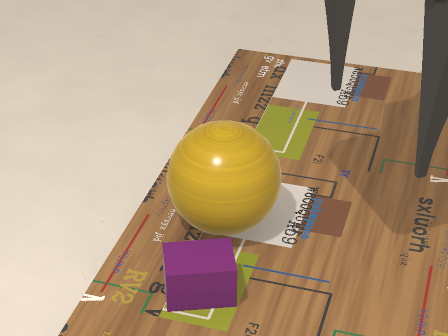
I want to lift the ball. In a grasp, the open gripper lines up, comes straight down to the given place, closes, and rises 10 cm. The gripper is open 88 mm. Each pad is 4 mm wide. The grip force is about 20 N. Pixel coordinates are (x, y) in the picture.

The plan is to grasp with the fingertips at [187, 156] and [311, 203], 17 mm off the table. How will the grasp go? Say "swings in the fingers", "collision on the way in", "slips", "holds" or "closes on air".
slips
